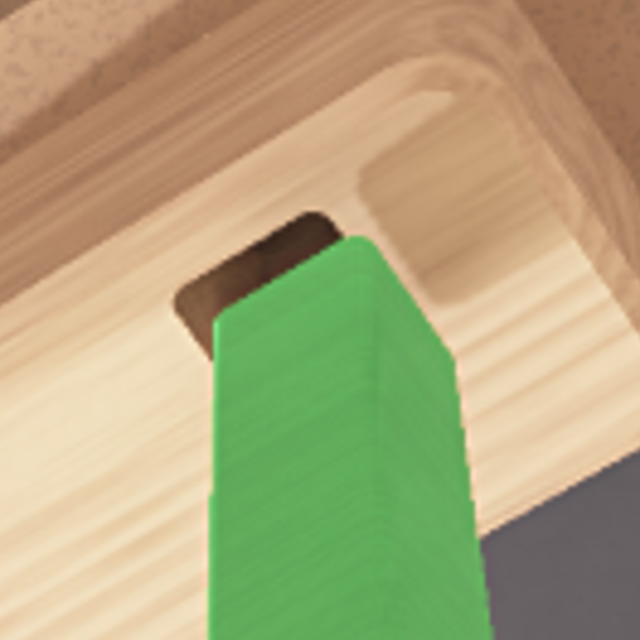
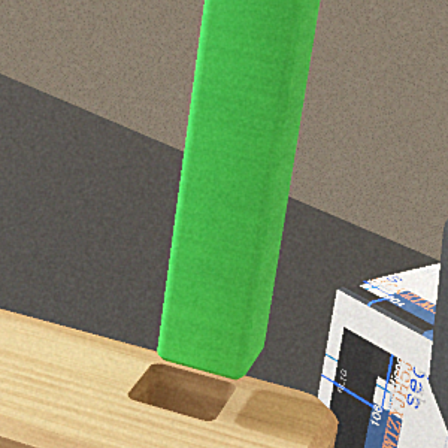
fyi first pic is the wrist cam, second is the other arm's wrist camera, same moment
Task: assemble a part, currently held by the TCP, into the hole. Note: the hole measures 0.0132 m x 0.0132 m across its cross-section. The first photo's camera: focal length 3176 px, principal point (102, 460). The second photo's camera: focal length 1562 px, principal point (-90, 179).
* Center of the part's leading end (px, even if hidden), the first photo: (334, 340)
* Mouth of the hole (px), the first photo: (292, 321)
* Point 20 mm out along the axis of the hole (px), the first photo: (295, 447)
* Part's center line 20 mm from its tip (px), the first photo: (341, 472)
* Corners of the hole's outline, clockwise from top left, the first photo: (163, 297), (320, 202), (421, 344), (265, 435)
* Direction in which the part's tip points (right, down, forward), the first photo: [0.04, -0.45, 0.89]
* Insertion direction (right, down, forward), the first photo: [0.04, -0.45, 0.89]
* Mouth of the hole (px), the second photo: (182, 391)
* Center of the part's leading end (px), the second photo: (210, 354)
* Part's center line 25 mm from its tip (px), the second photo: (234, 192)
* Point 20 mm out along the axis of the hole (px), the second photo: (200, 266)
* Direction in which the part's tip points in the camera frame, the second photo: [-0.06, 0.93, 0.37]
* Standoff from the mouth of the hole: 7.0 mm
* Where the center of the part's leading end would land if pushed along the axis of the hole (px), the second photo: (203, 397)
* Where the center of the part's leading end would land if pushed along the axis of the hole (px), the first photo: (332, 298)
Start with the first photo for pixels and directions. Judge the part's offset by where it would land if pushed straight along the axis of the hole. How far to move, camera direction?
1.6 mm away from the camera.
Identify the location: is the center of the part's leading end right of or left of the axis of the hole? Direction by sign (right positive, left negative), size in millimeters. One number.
2.9
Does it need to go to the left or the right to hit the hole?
left
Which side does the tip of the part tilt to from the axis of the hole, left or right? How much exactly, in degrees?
0 degrees
